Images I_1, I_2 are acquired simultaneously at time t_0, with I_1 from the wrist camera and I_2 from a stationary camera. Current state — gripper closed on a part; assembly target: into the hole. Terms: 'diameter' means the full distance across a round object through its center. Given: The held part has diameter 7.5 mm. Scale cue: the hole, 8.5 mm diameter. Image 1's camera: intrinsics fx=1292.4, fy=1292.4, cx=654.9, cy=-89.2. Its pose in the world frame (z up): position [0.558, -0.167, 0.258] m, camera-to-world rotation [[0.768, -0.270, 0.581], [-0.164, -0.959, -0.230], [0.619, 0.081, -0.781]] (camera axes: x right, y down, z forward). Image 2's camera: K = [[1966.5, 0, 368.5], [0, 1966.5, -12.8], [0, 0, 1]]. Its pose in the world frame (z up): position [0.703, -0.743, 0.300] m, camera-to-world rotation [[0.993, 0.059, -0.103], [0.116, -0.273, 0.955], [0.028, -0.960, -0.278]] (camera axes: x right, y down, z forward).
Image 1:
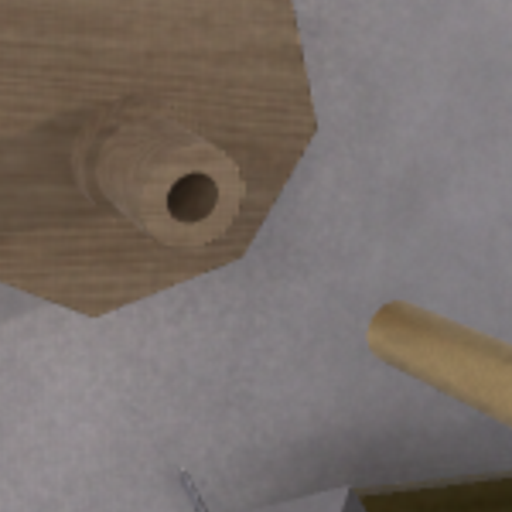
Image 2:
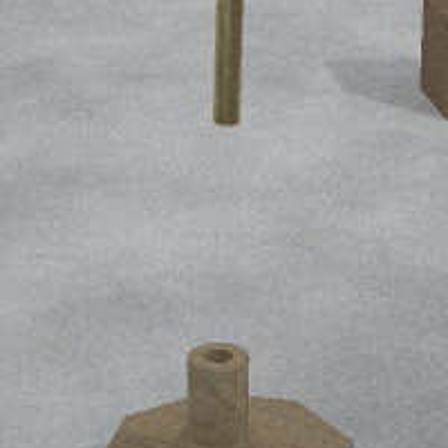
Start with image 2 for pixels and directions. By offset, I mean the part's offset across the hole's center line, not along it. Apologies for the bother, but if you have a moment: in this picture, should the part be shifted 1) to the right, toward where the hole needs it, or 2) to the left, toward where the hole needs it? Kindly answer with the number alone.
2
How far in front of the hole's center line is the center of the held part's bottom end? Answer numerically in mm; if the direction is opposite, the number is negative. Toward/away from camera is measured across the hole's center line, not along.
0
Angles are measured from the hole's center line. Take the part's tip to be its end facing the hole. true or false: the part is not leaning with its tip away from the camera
true
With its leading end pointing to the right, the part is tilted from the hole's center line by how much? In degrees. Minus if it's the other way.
-1
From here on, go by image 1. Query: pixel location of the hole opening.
[192, 198]
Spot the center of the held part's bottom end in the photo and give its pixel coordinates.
[393, 330]
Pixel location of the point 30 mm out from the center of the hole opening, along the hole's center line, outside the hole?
[262, 249]
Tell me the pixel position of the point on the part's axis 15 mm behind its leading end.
[447, 355]
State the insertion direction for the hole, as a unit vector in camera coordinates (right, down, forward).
[-0.62, -0.08, 0.78]
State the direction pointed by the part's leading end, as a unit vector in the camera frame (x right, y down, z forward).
[-0.58, 0.07, 0.81]
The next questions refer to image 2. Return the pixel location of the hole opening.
[218, 355]
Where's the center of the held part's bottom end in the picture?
[226, 124]
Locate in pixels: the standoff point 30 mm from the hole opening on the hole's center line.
[218, 257]
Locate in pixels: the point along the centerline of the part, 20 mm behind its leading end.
[228, 51]
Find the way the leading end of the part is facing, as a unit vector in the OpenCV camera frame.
[-0.04, 0.99, 0.12]
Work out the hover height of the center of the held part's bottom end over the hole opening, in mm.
69 mm
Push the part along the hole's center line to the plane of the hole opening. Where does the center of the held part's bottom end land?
[224, 355]
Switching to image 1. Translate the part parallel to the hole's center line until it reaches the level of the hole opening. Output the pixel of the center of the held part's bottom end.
[202, 191]
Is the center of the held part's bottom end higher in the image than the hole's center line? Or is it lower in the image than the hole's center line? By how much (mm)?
Higher, 1 mm
